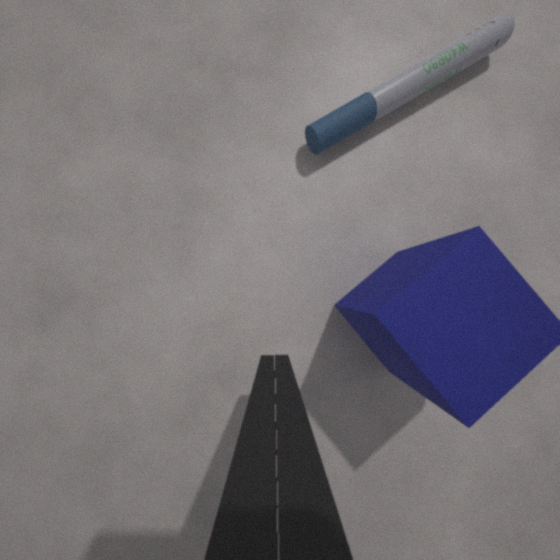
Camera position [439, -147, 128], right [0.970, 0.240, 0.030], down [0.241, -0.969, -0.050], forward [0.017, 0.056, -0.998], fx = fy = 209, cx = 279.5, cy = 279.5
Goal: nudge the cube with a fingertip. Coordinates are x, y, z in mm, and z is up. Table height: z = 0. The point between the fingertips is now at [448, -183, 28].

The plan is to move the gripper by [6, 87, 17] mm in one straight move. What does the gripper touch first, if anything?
Nothing
